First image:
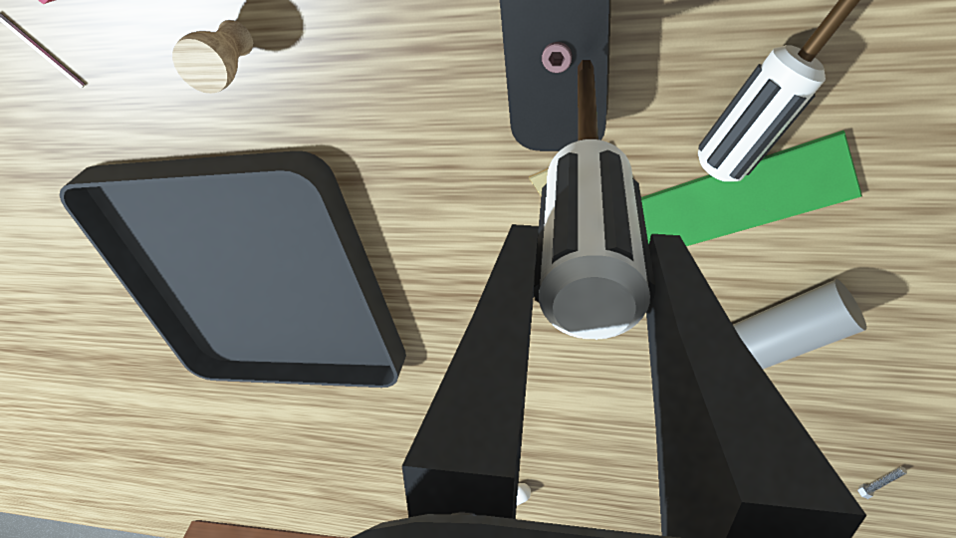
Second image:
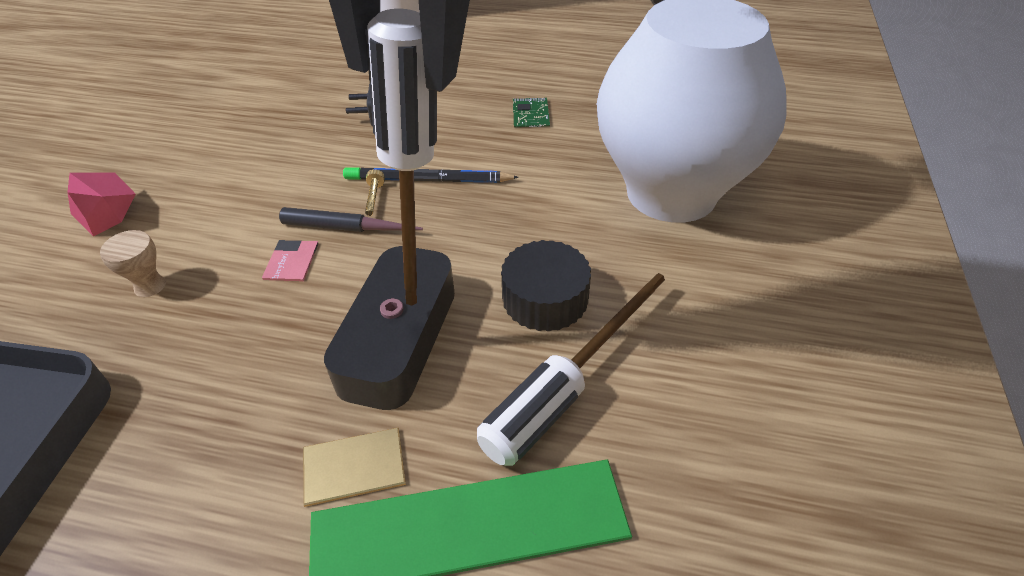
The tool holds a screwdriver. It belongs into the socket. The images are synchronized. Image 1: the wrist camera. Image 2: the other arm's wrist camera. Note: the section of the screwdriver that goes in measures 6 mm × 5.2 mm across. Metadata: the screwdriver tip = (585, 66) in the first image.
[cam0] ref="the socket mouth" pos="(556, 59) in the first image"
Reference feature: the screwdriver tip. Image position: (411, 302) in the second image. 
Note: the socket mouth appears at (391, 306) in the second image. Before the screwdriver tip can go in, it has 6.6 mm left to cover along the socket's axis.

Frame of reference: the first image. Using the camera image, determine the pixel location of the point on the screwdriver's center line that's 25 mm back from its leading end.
(586, 92)
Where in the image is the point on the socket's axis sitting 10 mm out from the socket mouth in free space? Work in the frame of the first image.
(553, 70)
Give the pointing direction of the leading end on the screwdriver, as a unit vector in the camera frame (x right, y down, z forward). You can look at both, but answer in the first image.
[0.12, -0.59, 0.80]
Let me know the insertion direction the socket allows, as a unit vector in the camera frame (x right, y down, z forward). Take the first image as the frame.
[0.20, -0.65, 0.74]
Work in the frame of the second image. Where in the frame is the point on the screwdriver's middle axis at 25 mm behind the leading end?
(409, 263)
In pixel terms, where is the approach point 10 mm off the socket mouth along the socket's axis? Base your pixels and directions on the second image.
(388, 292)
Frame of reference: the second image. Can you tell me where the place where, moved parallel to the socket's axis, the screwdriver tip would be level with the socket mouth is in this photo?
(413, 311)
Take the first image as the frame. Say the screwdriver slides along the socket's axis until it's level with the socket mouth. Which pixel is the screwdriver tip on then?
(586, 58)
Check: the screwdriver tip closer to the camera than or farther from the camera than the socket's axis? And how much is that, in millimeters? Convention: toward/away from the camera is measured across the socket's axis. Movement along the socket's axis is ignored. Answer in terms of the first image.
2.3 mm closer
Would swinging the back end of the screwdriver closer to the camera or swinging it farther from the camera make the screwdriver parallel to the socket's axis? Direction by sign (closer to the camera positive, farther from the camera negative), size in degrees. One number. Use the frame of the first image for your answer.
-5
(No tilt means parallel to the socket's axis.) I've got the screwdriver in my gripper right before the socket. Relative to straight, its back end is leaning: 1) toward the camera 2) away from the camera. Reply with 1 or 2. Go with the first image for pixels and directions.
1
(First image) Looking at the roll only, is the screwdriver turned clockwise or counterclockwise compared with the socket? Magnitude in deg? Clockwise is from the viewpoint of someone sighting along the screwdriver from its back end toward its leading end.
5° clockwise
